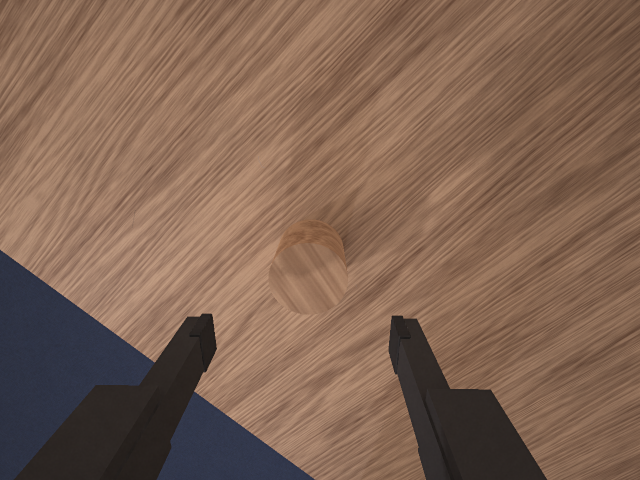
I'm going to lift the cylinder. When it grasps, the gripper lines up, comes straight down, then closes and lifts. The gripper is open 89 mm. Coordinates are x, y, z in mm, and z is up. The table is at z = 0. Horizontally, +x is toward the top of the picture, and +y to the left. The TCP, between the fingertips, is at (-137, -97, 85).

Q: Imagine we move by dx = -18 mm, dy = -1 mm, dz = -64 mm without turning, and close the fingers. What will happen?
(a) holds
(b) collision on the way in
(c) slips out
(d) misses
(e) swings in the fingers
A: c

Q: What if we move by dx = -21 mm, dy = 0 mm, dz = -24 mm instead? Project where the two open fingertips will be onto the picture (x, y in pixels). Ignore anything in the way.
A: (231, 337) and (379, 338)

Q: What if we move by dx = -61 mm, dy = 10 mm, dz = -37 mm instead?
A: (227, 373) and (358, 375)

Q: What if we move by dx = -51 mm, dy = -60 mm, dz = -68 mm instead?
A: (328, 334) and (446, 335)

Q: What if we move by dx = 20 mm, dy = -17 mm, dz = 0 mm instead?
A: (245, 298) and (427, 299)

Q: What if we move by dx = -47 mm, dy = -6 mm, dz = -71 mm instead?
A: (258, 327) and (374, 328)

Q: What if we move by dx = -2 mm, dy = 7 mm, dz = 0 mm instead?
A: (201, 335) and (375, 337)

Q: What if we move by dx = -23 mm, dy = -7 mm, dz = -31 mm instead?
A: (245, 333) and (388, 334)
